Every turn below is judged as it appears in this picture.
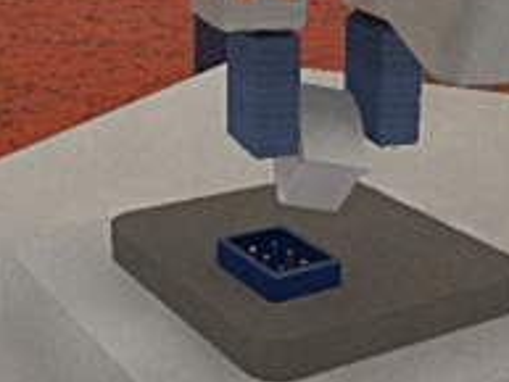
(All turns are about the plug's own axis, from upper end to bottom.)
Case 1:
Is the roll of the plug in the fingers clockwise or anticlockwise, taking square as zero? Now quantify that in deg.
Clockwise, 11.4°

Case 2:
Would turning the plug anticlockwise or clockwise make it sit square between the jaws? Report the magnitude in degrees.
Anticlockwise, 11.4°
